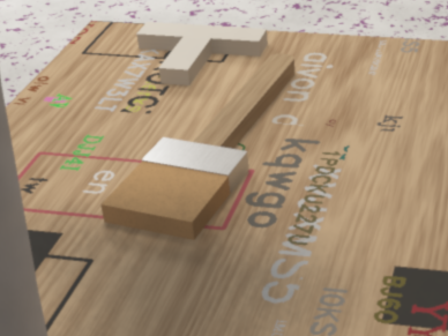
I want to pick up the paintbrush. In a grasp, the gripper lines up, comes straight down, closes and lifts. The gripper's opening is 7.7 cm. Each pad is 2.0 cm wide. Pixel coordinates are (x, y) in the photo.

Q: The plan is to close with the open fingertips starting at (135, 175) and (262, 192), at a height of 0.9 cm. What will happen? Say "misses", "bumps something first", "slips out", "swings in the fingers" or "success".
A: bumps something first
